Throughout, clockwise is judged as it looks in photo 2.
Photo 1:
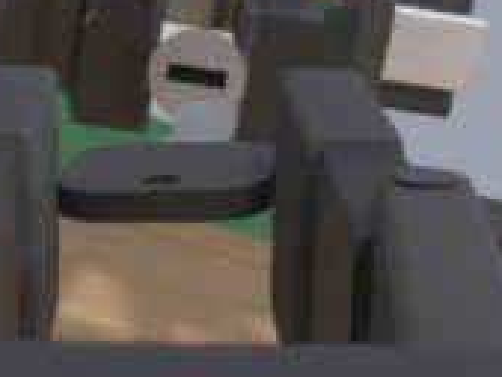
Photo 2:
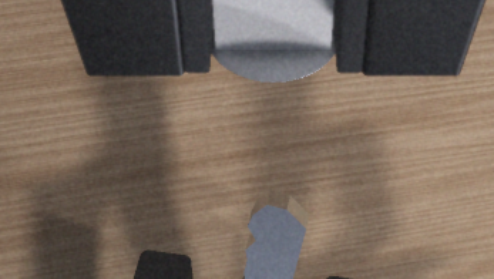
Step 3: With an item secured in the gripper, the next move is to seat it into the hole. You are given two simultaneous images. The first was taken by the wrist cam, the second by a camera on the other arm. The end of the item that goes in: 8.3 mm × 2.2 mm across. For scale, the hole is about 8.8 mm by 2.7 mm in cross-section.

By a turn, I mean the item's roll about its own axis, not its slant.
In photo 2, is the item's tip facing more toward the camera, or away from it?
toward

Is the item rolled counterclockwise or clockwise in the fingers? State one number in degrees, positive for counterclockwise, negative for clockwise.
-3

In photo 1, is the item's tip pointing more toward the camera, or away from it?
away
